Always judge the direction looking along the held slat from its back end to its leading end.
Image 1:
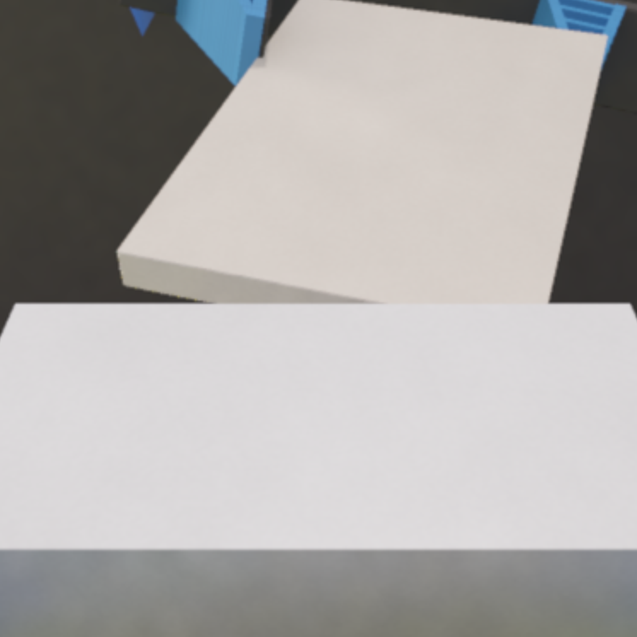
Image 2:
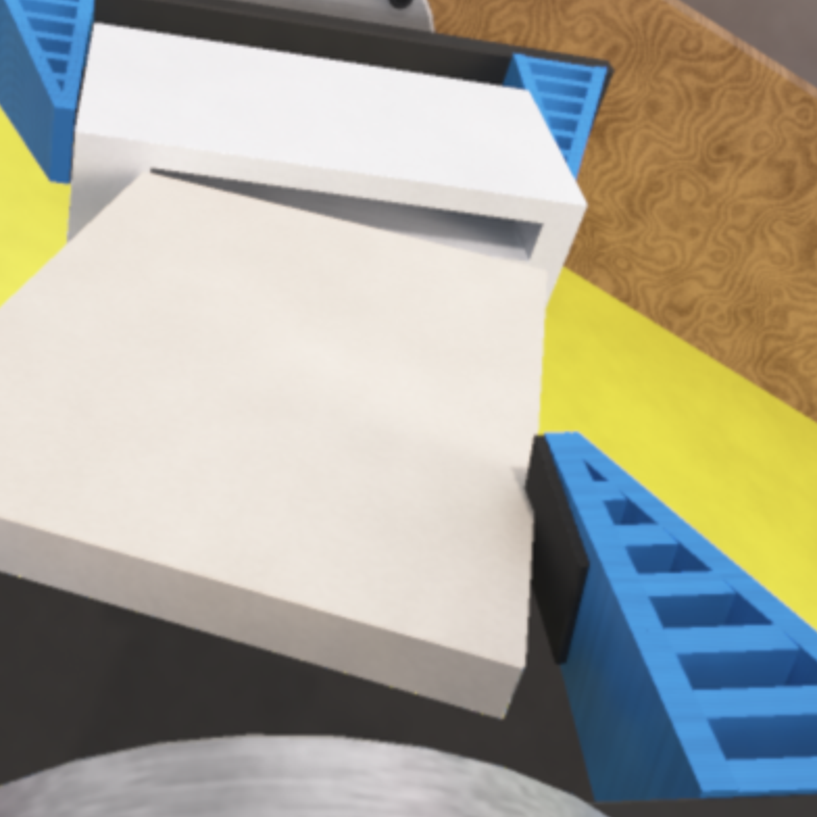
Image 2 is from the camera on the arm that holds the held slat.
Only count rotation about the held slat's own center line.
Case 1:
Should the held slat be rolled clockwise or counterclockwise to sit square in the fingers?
counterclockwise
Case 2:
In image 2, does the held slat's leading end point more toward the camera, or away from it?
away
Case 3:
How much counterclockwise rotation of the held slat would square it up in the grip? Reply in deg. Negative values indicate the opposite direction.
12
